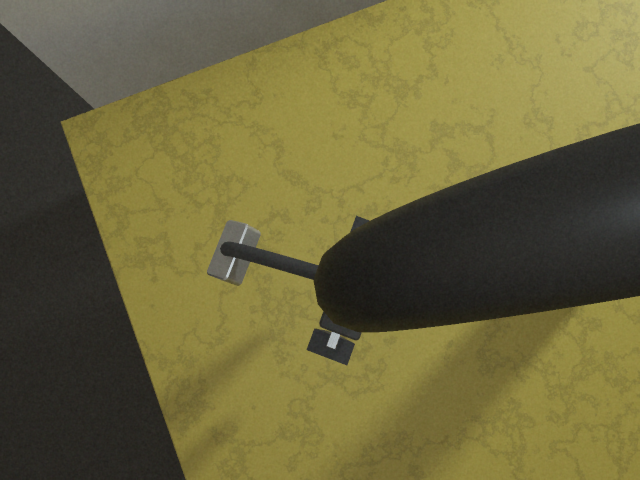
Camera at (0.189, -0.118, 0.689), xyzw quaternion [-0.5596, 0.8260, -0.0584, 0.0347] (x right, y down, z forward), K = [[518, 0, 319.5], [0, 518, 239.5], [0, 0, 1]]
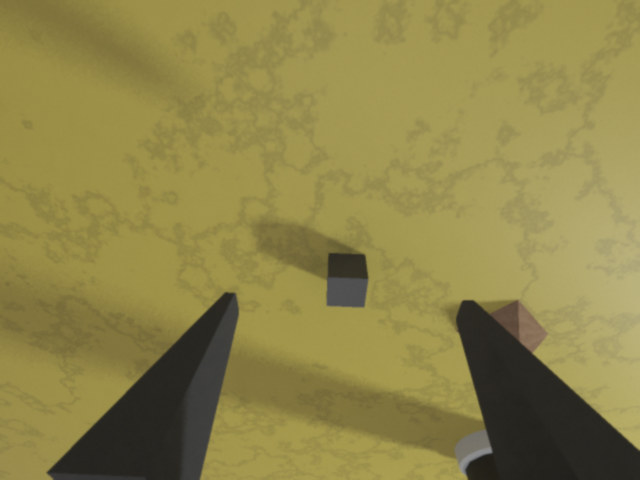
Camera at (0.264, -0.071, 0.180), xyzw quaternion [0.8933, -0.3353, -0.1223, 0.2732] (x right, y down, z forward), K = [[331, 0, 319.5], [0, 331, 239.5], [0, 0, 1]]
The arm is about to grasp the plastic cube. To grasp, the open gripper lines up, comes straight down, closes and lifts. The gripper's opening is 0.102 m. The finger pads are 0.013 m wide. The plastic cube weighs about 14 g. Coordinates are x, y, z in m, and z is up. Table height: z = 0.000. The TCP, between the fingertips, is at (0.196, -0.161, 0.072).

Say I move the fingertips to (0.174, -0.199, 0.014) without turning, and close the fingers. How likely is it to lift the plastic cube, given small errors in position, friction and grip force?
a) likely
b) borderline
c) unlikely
a

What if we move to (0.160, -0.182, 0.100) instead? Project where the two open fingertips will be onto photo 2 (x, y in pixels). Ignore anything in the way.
(208, 406) and (429, 415)

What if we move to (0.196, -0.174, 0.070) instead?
(258, 313) and (470, 320)
